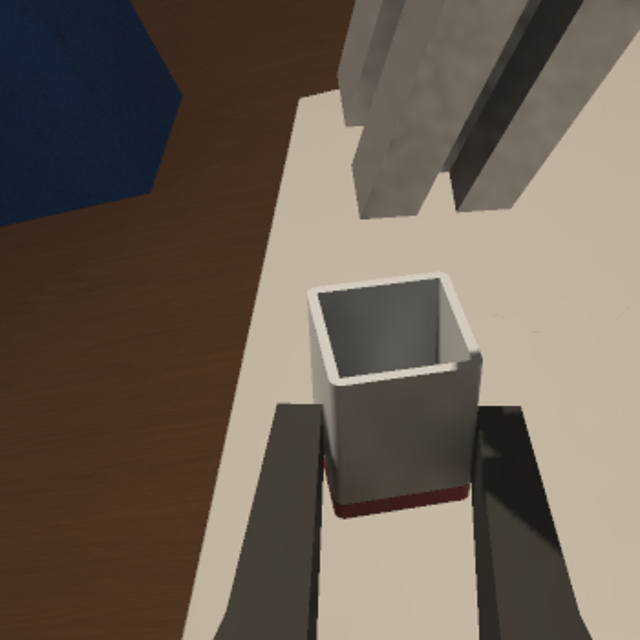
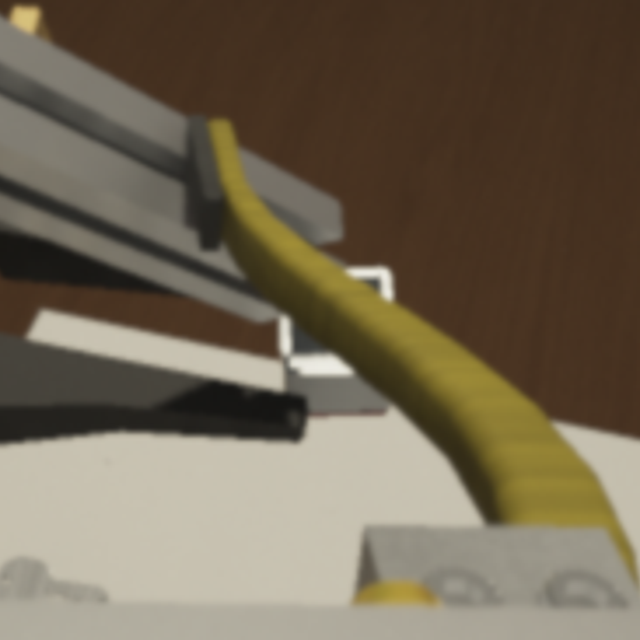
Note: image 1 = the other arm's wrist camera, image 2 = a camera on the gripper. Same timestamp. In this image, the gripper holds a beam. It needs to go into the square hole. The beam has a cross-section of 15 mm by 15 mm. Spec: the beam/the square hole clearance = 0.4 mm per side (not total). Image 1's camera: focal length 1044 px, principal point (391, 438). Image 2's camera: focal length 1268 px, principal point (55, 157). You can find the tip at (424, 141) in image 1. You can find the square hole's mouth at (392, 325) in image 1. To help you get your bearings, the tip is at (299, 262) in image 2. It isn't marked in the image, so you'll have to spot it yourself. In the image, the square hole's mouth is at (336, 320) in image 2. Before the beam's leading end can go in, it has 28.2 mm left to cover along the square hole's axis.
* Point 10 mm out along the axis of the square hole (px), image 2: (338, 298)
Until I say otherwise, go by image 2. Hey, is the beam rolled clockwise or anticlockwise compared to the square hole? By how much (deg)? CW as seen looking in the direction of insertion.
0°
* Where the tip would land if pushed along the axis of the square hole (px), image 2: (299, 330)
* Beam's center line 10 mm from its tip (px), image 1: (448, 87)
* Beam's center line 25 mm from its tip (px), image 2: (196, 214)
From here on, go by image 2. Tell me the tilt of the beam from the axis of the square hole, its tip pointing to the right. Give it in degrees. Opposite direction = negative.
32
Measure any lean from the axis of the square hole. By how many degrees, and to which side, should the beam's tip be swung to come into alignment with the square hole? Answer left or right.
32 degrees, left
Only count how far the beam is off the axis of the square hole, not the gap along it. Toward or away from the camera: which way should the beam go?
Away from the camera
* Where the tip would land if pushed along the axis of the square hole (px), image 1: (415, 358)
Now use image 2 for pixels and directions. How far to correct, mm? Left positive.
-6.1 mm
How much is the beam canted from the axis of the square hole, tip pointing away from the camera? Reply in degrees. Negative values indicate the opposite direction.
8
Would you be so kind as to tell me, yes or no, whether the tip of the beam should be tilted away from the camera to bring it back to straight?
No
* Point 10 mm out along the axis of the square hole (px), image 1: (393, 257)
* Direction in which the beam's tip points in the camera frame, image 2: [0.67, 0.31, 0.67]
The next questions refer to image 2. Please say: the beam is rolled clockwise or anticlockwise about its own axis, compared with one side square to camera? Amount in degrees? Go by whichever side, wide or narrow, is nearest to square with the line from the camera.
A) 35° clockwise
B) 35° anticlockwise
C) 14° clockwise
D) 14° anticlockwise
B
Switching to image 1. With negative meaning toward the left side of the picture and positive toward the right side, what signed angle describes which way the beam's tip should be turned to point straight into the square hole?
+11°
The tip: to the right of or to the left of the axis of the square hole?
Right
